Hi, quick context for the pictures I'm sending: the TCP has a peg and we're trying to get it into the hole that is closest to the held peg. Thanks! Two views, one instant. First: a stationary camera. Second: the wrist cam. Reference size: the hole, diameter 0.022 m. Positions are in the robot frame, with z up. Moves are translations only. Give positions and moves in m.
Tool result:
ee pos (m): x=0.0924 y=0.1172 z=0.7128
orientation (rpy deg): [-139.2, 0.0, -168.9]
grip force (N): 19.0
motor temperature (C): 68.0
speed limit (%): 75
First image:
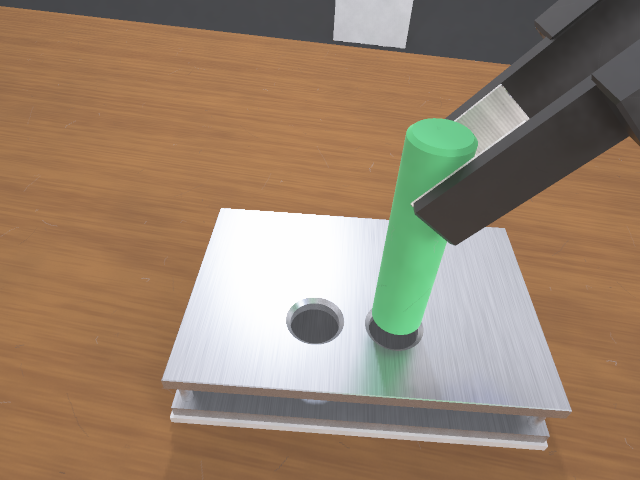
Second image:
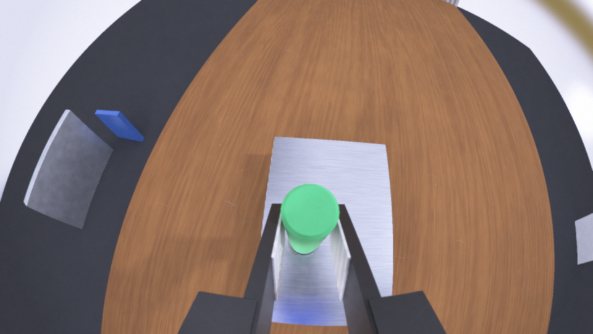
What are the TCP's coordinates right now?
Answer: x=0.0924 y=0.1172 z=0.7128
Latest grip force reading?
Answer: 19.0 N
